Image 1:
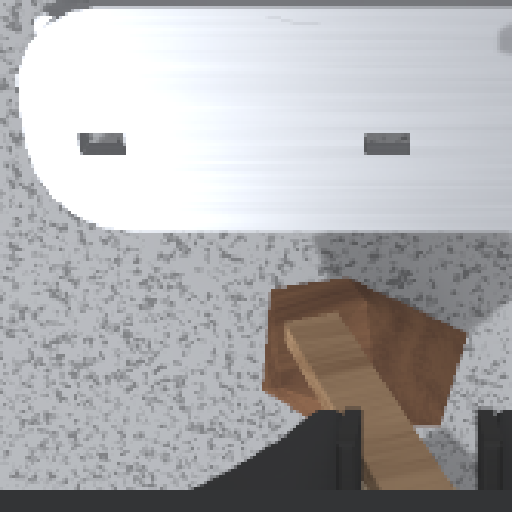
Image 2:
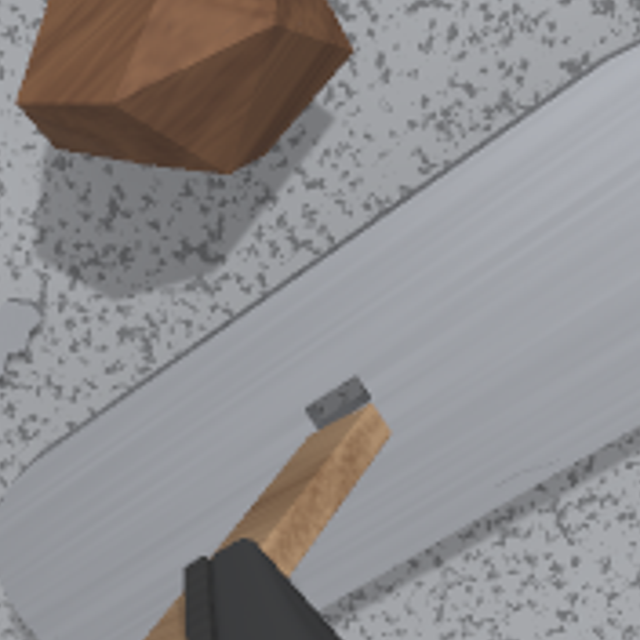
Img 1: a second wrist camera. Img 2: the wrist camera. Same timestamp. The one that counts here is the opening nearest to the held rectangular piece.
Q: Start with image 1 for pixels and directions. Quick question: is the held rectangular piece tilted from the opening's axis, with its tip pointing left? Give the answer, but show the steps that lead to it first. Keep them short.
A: Tip at (311, 326)
30 mm back along its center line: (375, 432)
If it were straight, that would be at (292, 438)
The difference has a component of 82.0 px right
At about 7.6 px/mm, that's 82.0 / 7.6 = 10.8 mm
Its rear end leans asin(10.8 / 30) = 21° that way, so its tip points left
So: yes
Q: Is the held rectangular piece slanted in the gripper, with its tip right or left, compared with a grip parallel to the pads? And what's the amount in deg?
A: 21 deg left
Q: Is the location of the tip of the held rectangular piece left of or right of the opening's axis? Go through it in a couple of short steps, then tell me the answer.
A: Tip at (311, 326), opening at (387, 144)
Gap along the axis ≈ 55.9 mm
Pushed straight in, it lands at (334, 186)
Its miss has a component of 47.3 px left
Scale that way ≈ 5.17 px/mm
Offset = 47.3 / 5.17 = 9.1 mm
So: left
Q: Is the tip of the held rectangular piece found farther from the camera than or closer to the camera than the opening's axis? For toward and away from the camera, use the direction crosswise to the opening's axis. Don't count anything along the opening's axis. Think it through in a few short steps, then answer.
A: Image 1: tip at (311, 326), opening at (387, 144)
Image 2: tip at (351, 432), opening at (337, 404)
Let g be the gap along the axis, d the offset away from image 1's camera, and s the offset to the right in image 1
s ≈ -9.2 mm
In image 1 it looks 28.1 mm out along the axis: 0.35 g + 0.94 d + 0.06 s = 28.1
In image 2 it looks 2.6 mm out along the axis: 0.28 g - 0.79 d + 0.55 s = 2.6
Solving: g = 55.3 mm, d = 9.9 mm
So: farther
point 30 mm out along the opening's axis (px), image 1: (382, 207)
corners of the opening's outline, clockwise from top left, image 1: (363, 133), (410, 133), (410, 155), (364, 155)
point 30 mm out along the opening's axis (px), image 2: (325, 471)
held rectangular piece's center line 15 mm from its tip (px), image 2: (295, 505)
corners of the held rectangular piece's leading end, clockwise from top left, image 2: (314, 435), (372, 404), (389, 430), (330, 459)
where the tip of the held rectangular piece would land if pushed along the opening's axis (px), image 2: (367, 313)
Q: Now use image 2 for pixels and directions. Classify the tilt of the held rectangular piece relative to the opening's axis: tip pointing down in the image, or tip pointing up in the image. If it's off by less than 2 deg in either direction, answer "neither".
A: up
